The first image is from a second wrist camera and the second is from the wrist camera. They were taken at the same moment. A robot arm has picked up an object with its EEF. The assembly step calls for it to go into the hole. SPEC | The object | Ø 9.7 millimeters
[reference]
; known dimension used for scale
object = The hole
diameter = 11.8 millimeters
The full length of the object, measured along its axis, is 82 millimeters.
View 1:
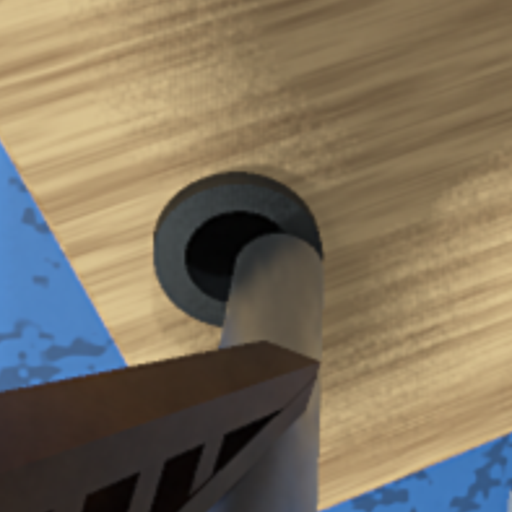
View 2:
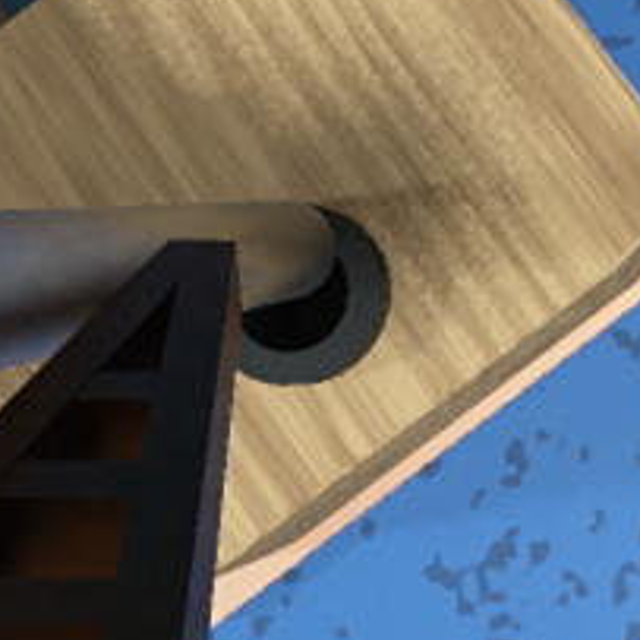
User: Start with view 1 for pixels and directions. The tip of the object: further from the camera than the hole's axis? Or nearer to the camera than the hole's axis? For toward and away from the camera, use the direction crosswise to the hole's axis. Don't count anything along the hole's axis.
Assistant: Further
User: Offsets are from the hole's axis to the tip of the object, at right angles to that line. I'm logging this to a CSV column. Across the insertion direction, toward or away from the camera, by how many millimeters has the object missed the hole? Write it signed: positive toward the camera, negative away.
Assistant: -2
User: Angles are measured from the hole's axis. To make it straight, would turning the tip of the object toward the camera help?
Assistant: Yes
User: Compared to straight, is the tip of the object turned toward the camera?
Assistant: No
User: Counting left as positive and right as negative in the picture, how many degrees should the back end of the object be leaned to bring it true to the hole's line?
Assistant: -6°
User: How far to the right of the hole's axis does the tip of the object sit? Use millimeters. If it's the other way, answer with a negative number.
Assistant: 4
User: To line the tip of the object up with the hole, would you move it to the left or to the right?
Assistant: Left
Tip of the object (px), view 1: (279, 273)
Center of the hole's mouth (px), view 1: (240, 258)
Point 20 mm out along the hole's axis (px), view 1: (249, 332)
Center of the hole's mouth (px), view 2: (290, 293)
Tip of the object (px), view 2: (287, 249)
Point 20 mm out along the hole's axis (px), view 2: (224, 283)
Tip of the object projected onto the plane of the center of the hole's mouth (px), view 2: (292, 250)
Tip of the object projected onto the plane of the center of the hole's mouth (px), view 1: (278, 266)
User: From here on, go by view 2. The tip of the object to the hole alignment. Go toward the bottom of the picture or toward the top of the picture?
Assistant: Down
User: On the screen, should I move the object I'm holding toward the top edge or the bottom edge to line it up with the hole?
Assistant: bottom
